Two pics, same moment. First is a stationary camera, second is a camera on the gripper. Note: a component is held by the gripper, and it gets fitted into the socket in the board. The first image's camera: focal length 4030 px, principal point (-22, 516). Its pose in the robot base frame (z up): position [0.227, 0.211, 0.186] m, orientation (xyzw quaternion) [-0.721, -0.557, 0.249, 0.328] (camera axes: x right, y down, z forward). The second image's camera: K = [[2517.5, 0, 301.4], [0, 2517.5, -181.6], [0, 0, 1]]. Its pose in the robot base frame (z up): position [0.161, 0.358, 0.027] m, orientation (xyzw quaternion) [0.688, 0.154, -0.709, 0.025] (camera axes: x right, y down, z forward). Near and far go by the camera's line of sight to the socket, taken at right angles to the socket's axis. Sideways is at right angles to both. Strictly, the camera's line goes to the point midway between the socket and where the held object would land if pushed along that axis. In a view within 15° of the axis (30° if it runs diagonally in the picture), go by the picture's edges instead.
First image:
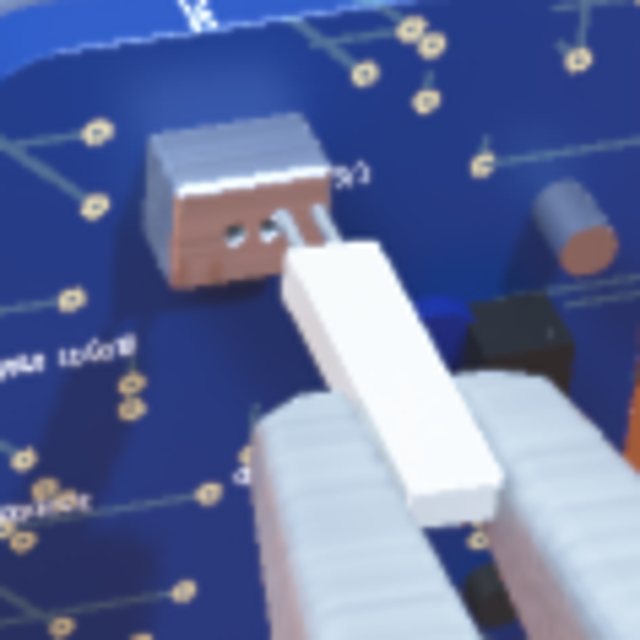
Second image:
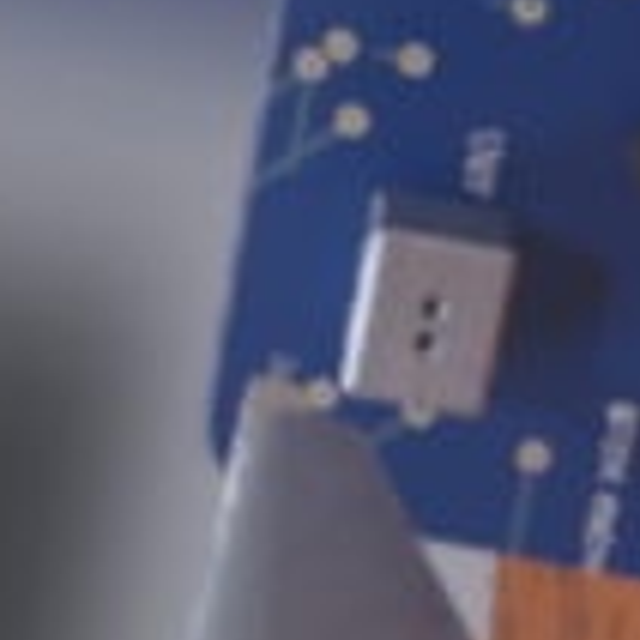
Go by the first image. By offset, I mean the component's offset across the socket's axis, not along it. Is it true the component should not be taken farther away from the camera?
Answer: No
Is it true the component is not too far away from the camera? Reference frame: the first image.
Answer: Yes
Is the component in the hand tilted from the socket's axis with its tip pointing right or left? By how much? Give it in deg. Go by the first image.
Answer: 0.4° right
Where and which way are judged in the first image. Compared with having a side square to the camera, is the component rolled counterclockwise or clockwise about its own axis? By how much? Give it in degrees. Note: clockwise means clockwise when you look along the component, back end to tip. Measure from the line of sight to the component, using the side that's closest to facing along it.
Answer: Unclear from this view: somewhere between 51.0° clockwise and 17.0° clockwise. I'd look again from closer, or from another side.
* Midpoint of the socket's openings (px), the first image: (252, 231)
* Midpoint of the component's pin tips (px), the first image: (299, 212)
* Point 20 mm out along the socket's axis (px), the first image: (343, 406)
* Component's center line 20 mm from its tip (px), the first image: (394, 394)
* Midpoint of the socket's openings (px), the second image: (429, 326)
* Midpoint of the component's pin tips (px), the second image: (278, 379)
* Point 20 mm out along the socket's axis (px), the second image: (427, 484)
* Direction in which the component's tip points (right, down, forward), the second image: [0.06, -0.26, 0.96]
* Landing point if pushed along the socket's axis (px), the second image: (288, 306)
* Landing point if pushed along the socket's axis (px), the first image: (253, 128)
